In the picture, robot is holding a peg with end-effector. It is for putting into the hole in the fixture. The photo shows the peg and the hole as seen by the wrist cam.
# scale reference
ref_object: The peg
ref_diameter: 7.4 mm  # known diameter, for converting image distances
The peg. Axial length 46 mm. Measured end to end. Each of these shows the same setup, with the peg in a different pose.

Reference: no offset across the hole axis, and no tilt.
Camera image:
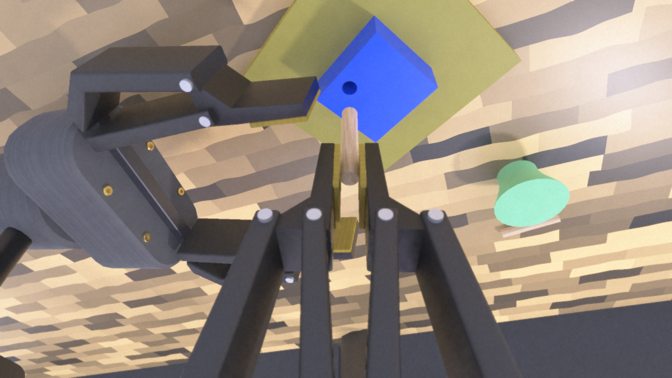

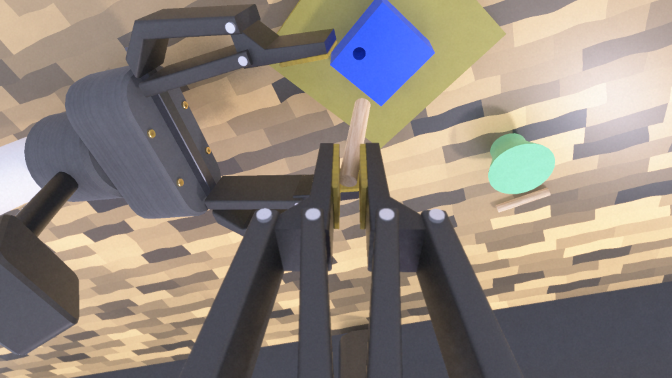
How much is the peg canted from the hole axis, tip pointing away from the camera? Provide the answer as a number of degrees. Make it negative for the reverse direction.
-13

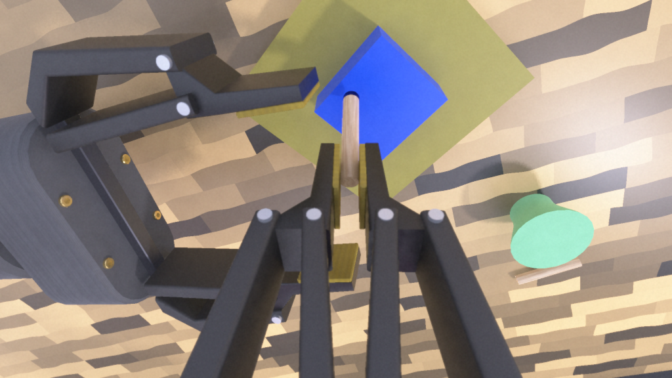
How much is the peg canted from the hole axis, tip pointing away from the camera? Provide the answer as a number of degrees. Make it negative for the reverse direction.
-22

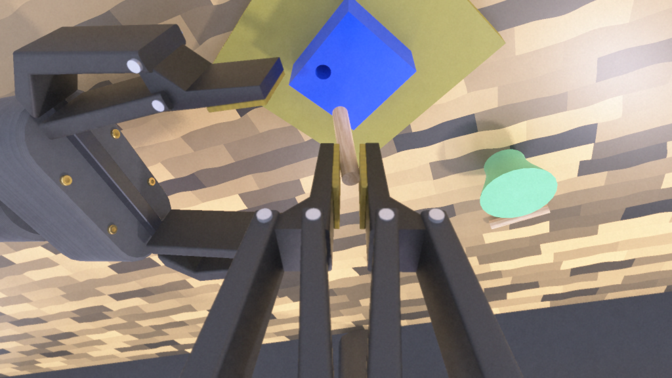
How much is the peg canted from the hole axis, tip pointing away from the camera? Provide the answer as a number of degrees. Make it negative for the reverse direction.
1

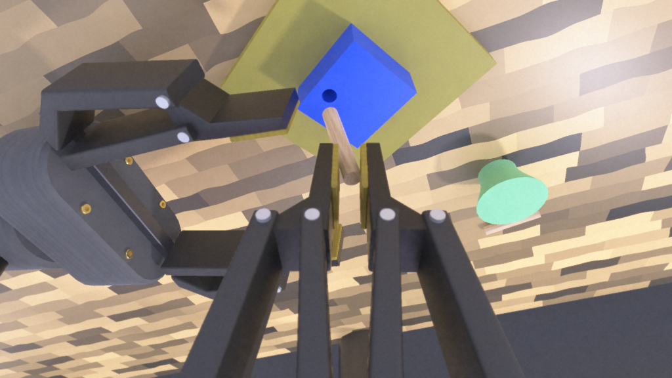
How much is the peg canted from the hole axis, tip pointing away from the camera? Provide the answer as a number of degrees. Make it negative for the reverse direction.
-1

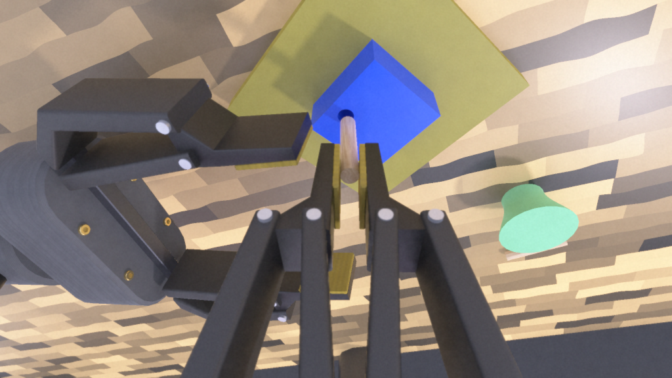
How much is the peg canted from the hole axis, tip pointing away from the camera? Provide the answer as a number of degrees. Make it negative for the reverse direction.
8
